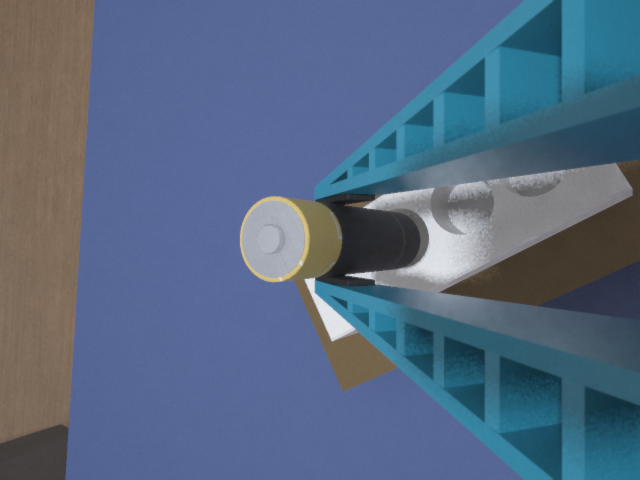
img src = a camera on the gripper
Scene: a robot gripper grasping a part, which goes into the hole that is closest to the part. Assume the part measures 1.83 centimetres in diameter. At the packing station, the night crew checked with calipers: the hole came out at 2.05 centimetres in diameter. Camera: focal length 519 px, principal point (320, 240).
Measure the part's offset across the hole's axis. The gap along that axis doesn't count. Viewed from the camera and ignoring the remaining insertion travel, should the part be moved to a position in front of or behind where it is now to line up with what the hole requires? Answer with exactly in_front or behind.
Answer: behind
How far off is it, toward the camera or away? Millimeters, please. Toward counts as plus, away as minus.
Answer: +2.7 mm
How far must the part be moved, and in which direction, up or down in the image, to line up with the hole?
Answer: 0.8 mm up
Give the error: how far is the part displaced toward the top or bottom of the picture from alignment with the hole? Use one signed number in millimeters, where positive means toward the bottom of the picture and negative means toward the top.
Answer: +0.8 mm
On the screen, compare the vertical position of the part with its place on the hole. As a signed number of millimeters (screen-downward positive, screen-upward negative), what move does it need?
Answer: -0.8 mm
